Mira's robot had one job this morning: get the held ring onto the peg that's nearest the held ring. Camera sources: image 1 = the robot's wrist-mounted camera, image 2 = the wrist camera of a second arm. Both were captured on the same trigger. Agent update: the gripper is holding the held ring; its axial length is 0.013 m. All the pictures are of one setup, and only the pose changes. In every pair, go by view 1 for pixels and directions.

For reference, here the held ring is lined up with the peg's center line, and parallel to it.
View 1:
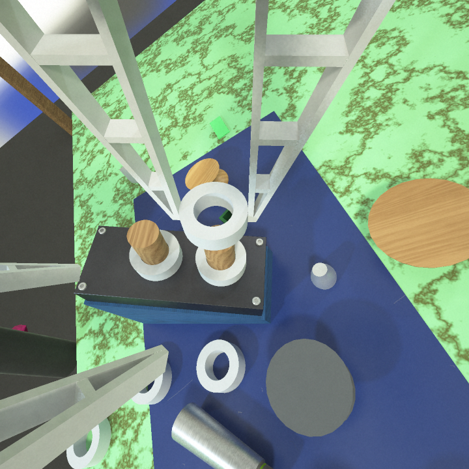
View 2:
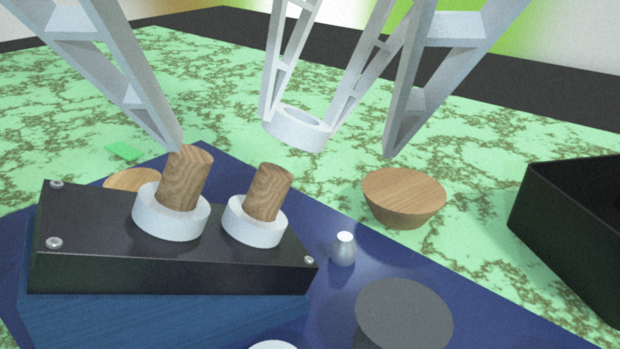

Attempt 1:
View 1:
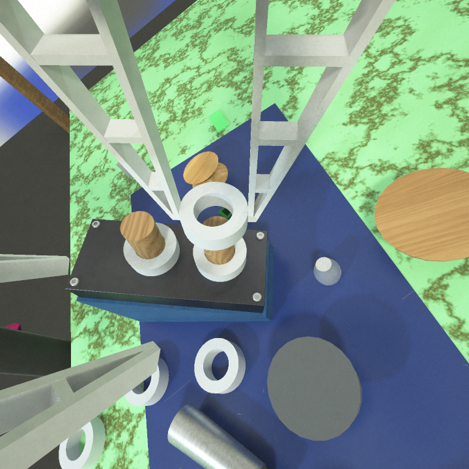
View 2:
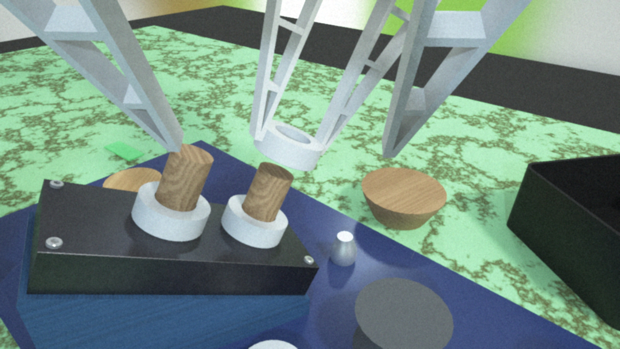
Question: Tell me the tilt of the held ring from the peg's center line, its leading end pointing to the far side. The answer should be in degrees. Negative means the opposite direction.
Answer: 0

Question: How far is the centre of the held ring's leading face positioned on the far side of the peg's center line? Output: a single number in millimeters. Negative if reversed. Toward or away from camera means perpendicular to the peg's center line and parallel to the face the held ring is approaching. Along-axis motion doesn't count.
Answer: 0

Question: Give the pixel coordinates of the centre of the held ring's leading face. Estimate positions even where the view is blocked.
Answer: (215, 221)

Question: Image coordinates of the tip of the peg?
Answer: (216, 230)

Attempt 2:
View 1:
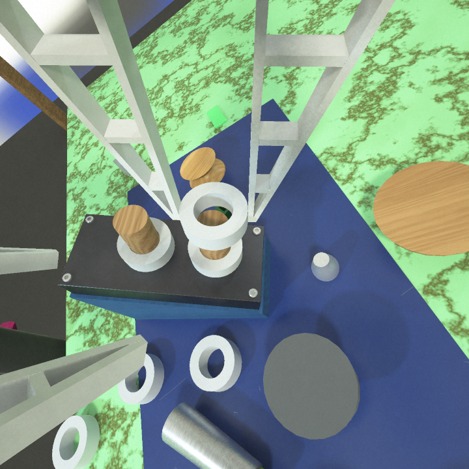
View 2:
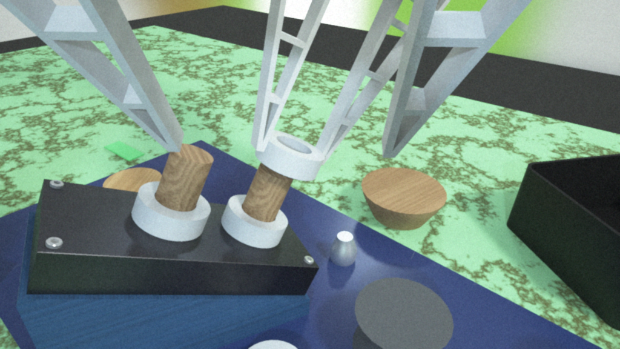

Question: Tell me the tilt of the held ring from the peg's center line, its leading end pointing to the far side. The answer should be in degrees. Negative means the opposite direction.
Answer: -1

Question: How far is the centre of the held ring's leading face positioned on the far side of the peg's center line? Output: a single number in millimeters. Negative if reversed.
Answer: -2

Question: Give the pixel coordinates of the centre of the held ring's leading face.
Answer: (215, 221)

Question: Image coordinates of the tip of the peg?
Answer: (211, 224)

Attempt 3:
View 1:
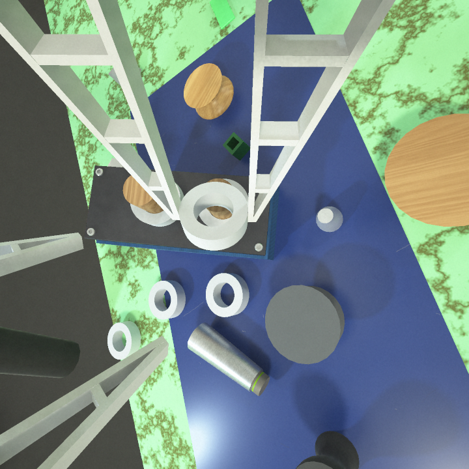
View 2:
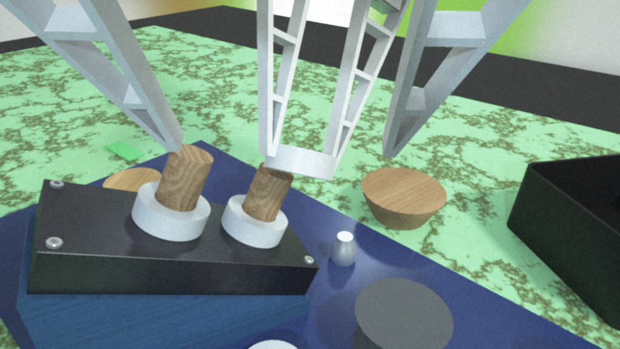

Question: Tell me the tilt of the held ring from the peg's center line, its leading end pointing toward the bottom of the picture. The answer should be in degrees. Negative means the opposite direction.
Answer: +23

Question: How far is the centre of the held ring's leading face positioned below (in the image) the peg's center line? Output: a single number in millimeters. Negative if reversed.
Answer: +18

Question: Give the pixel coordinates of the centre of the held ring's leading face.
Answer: (215, 221)

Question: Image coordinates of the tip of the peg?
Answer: (217, 195)

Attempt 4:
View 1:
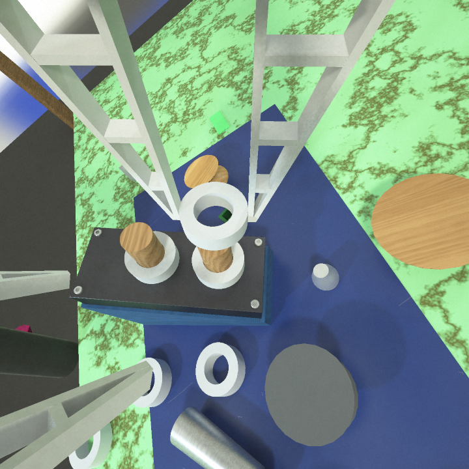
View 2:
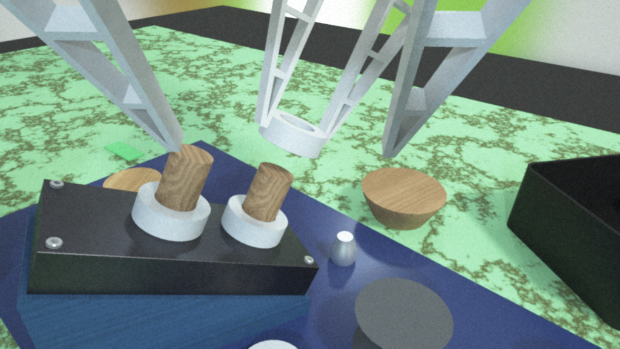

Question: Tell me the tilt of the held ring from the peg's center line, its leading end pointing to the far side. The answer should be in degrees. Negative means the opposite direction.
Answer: -1

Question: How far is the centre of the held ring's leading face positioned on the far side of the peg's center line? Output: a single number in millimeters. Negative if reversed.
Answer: +4

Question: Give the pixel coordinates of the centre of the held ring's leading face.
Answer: (215, 221)

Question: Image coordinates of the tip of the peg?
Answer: (213, 241)

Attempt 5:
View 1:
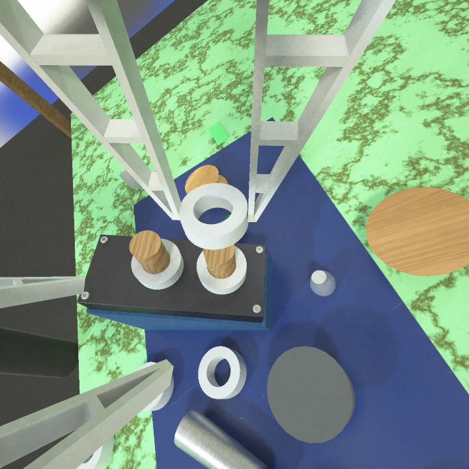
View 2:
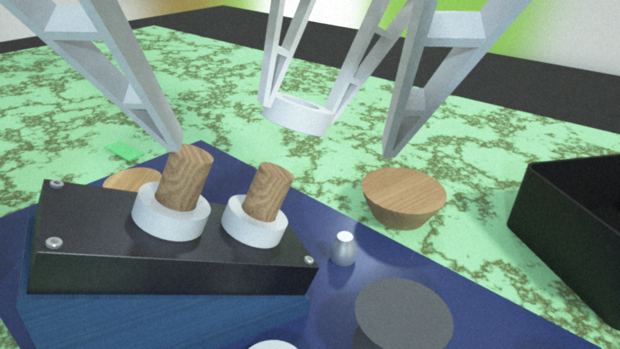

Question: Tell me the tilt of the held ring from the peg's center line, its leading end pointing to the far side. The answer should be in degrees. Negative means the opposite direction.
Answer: -6

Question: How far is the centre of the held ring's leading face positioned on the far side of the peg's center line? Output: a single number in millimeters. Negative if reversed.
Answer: +4

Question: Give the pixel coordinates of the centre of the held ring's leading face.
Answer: (216, 222)

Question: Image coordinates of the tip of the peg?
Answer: (218, 248)
